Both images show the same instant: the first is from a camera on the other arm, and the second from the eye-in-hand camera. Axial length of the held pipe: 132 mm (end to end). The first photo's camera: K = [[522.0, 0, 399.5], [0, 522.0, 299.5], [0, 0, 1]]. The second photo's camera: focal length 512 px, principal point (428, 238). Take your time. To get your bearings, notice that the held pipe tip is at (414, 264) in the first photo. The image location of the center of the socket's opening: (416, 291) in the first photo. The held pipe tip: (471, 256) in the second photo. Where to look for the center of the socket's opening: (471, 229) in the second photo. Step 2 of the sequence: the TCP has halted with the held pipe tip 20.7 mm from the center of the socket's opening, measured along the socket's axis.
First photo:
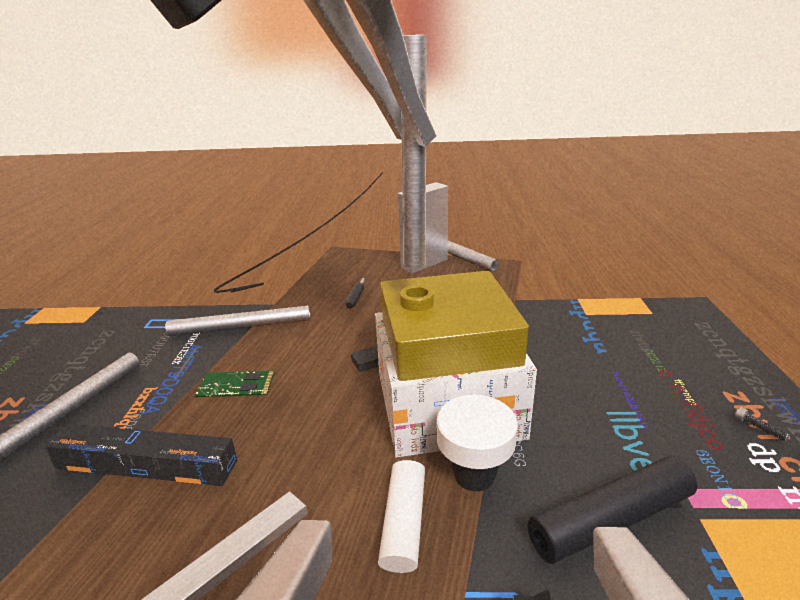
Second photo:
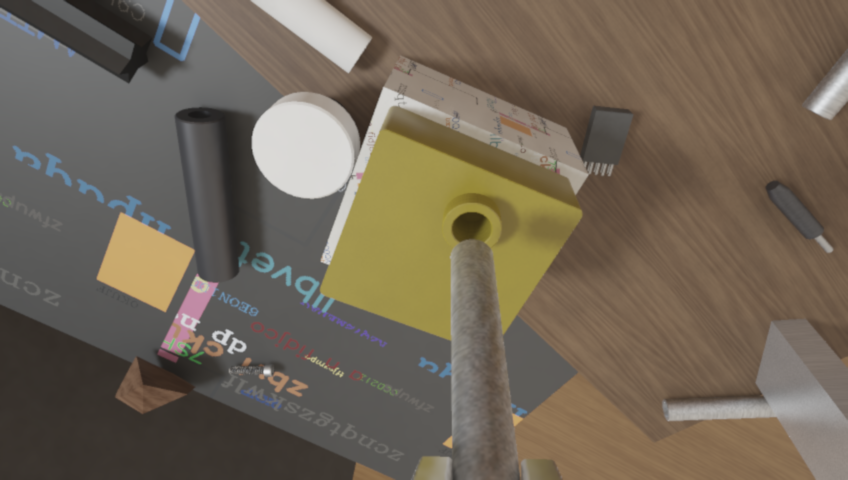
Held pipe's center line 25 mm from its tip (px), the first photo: (414, 227)
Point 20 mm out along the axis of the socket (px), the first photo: (416, 264)
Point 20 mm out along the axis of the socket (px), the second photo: (472, 259)
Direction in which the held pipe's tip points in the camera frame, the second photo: [0.03, -0.56, 0.83]
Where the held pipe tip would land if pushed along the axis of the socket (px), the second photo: (471, 226)
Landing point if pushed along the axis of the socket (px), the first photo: (415, 292)
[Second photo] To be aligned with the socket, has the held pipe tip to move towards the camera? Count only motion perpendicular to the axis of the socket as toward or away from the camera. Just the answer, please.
No
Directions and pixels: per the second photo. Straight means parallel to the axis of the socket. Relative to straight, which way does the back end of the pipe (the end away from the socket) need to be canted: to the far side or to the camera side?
Camera side
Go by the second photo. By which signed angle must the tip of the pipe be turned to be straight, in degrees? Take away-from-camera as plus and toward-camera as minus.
+3°
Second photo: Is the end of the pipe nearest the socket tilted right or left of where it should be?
left
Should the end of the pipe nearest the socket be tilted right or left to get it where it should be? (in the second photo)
right
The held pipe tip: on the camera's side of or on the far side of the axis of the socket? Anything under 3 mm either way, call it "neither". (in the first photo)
neither
